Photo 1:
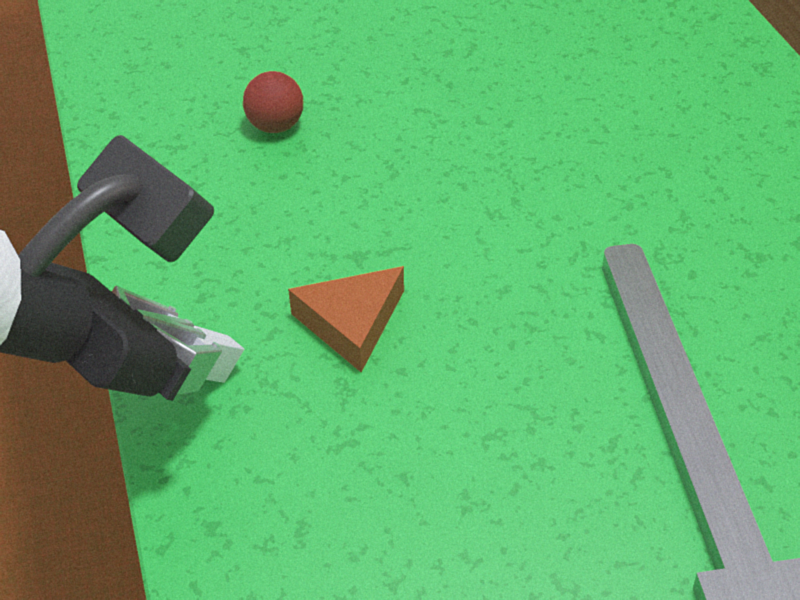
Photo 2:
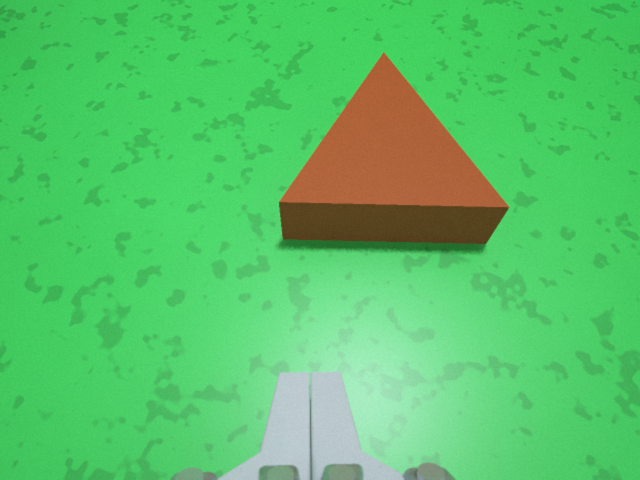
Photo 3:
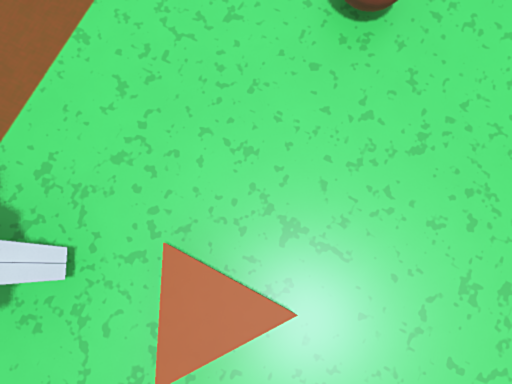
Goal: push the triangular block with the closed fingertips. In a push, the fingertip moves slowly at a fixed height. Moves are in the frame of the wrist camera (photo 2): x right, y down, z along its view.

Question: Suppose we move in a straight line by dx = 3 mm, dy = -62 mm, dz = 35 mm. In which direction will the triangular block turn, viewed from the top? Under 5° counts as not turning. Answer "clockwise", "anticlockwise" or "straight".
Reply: clockwise

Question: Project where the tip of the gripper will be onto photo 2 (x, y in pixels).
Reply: (320, 188)

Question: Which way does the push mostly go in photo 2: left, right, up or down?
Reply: up

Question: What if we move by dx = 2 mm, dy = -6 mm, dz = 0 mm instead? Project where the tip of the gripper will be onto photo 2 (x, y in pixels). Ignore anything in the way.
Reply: (316, 391)

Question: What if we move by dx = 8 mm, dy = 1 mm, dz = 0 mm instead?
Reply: (341, 420)

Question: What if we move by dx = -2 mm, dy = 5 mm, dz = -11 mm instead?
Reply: (301, 451)

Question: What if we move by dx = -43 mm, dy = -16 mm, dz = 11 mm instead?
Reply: (156, 343)
